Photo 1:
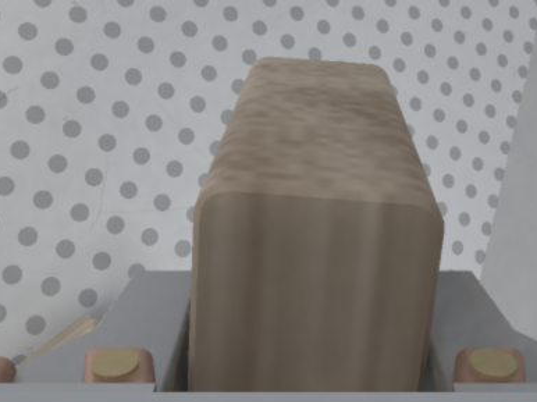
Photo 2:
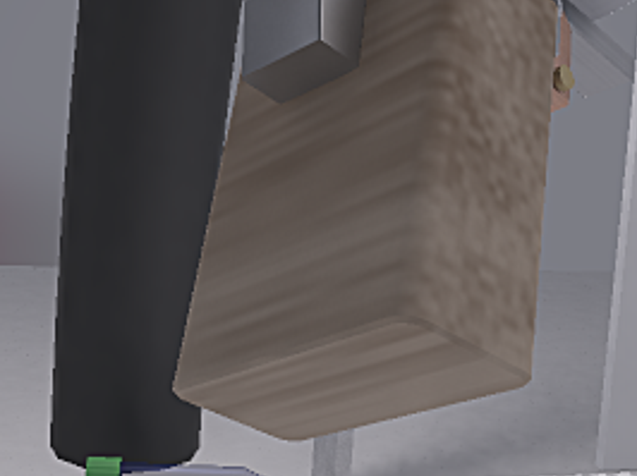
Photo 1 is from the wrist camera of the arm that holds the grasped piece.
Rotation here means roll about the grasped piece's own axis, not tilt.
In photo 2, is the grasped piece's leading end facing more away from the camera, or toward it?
Toward
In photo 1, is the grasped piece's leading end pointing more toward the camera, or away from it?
Away
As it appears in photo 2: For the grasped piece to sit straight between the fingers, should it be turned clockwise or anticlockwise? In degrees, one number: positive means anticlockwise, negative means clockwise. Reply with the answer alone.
-4
